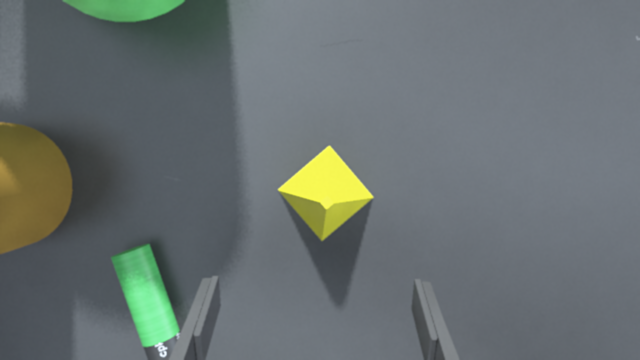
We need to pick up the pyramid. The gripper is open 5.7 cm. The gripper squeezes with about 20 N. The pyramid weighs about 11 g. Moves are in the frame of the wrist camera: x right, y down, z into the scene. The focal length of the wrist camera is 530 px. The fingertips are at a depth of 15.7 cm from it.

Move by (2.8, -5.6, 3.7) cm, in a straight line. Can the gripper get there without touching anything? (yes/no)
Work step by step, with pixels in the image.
Path of the gripper's tip: (316, 292) to (393, 117)
Height above the table: 7.8 cm to 3.8 cm
Nothing is in the way.
Answer: yes

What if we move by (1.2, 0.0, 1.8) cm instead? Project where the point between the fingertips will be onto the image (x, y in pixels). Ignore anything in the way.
(353, 280)

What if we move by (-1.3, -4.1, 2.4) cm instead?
(279, 158)

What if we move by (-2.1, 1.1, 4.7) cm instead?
(262, 294)

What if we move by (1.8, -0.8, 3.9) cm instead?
(366, 248)
